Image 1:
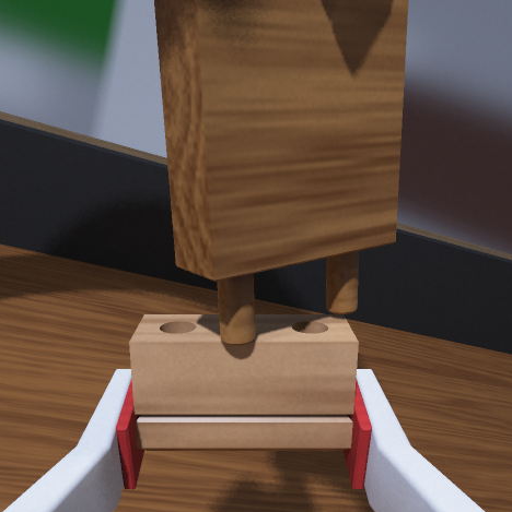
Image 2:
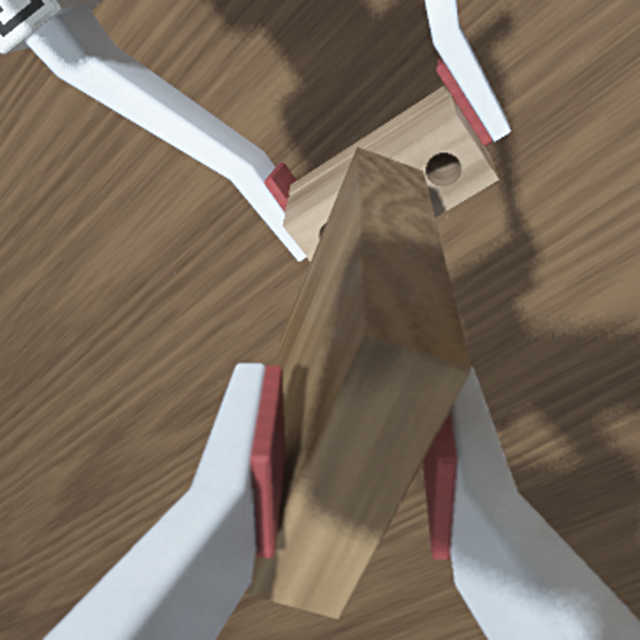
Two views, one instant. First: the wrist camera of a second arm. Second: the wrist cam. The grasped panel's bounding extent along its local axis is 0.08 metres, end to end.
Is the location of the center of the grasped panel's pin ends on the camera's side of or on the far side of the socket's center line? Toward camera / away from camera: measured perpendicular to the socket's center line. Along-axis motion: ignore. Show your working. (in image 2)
Image 2: tip at (348, 227), socket at (388, 203)
Image 1: tip at (293, 324), socket at (243, 327)
Let g be the gap along the axis, d the offset away from image 2's camera, and s the offset to the right in image 2
s ≈ -8.1 mm
In image 2 it looks 4.5 mm out along the axis: 0.4 g + 0.91 d + 0.05 s = 4.5
In image 1 it looks 0.6 mm out along the axis: 0.94 g + 0.28 d + 0.19 s = 0.6
Solving: g = 0.8 mm, d = 5.1 mm
Answer: far side

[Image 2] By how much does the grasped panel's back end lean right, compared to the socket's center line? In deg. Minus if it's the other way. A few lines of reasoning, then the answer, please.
Tip at (348, 227)
50 mm back along its center line: (349, 358)
If it were straight, that would be at (340, 366)
The difference has a component of 8.9 px right
At about 6.55 px/mm, that's 8.9 / 6.55 = 1.4 mm
Its back end leans asin(1.4 / 50) = 2° that way, so its tip points left
Answer: 2

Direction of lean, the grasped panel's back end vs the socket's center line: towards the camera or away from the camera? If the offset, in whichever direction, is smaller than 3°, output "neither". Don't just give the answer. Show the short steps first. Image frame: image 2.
If it were straight, the grasped panel would be seen about 25° from end-on
It's seen about 23° from end-on
Its back end leans 25 - 23 = 2° towards the camera, so its tip points away from the camera
Answer: neither

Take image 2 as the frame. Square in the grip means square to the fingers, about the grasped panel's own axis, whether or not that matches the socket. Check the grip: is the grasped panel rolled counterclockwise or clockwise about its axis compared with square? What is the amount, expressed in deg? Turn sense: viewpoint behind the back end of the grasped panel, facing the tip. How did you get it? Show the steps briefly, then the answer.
Across its tip, its midline runs from (334, 222) to (362, 232)
Square in the fingers, that would run from (333, 227) to (363, 227)
So it's rolled about 21° clockwise
Answer: clockwise, 21°

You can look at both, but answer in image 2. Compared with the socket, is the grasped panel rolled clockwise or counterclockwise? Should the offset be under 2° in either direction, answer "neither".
counterclockwise
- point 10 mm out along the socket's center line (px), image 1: (243, 277)
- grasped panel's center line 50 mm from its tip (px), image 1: (290, 40)
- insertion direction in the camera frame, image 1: [0.00, 0.95, 0.32]
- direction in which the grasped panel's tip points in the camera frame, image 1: [0.04, 0.94, 0.33]
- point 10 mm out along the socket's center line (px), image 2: (389, 224)
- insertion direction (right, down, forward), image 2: [0.02, -0.47, 0.88]
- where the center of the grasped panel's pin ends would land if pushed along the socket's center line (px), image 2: (348, 226)
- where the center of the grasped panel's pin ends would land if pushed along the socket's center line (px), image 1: (293, 327)
